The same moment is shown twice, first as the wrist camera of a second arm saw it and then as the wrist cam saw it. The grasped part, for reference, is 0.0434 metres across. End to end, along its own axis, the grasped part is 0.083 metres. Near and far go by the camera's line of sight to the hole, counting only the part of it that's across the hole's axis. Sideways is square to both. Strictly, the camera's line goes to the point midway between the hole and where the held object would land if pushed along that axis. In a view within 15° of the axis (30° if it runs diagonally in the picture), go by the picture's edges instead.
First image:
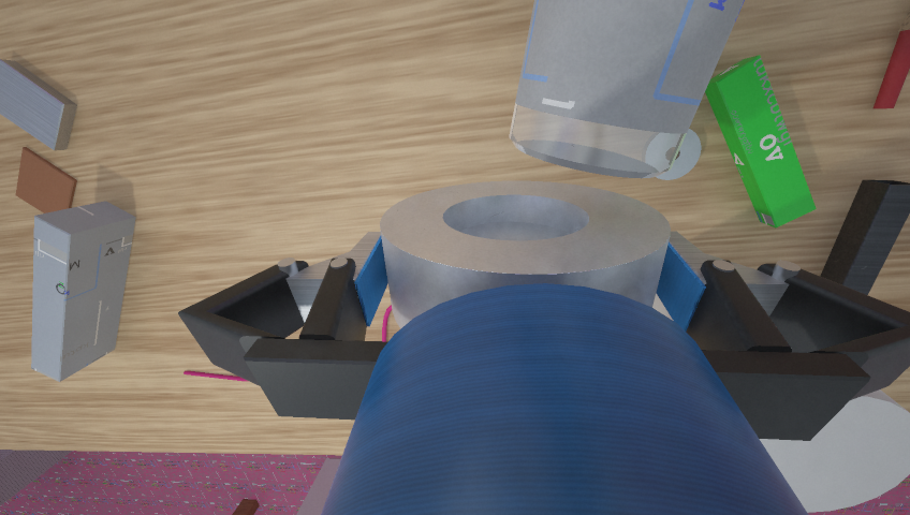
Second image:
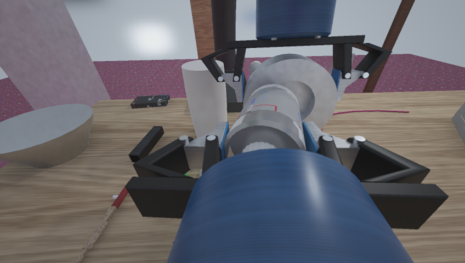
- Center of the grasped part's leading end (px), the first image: (583,156)
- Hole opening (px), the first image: (514,213)
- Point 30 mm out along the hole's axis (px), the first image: (517,110)
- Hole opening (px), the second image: (289,104)
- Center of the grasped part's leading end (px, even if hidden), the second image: (272,108)
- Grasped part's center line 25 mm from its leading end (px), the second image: (269,121)
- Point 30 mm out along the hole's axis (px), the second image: (296,119)
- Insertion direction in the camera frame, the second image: [0.07, -0.53, 0.84]
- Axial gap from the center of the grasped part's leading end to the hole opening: 18.0 mm
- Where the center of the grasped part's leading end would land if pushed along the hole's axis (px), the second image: (270,100)
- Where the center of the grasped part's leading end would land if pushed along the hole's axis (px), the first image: (576,217)

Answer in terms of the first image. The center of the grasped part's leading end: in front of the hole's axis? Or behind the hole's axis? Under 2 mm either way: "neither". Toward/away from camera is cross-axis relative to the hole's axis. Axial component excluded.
neither

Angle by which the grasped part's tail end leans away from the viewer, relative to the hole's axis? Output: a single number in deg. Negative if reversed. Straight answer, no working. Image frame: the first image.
-2

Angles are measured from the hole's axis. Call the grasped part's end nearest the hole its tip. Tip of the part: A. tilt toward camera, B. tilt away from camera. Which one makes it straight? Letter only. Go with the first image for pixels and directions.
A

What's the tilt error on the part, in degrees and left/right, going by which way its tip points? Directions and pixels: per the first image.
10° left

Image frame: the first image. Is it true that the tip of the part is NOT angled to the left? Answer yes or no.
no
